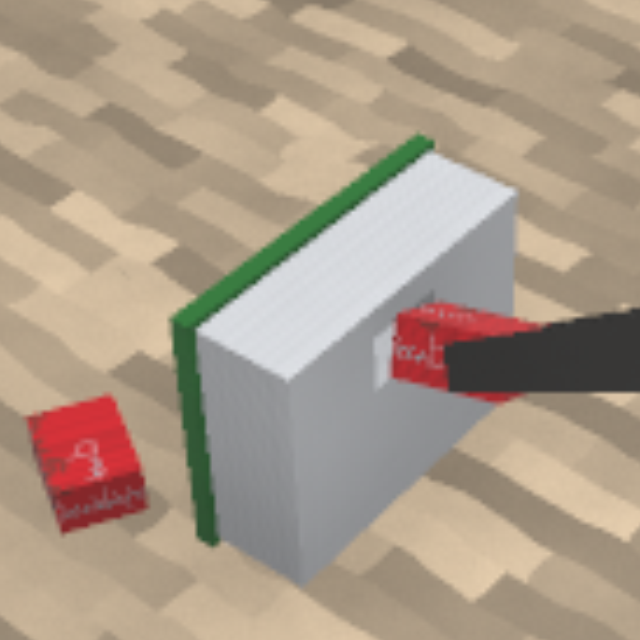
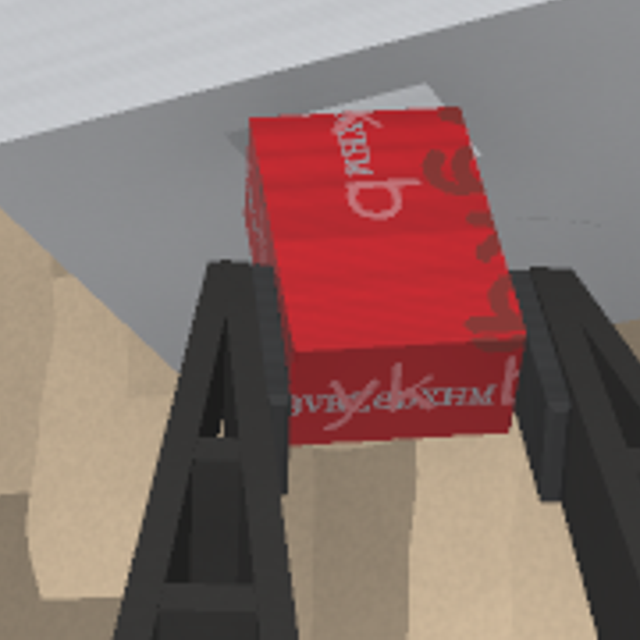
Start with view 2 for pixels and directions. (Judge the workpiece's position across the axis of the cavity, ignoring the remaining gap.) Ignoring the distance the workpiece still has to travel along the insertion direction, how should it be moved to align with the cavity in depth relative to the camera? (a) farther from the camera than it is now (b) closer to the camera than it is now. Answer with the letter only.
a
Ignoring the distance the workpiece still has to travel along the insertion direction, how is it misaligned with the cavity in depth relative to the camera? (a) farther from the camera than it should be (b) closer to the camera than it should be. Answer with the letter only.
b
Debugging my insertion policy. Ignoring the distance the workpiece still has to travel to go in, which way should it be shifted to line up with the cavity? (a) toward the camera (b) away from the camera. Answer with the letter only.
b
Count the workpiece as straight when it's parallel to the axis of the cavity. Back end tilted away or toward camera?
toward
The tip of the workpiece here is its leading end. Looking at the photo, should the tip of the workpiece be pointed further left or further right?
It should be pointed further right.
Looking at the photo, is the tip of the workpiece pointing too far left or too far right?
It's pointing too far left.
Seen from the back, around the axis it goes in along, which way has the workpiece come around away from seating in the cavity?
Clockwise
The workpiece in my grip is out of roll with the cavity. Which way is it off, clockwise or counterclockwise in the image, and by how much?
Clockwise, by 28°.
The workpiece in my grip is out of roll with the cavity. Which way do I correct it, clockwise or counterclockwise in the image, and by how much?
Counterclockwise, by 28°.
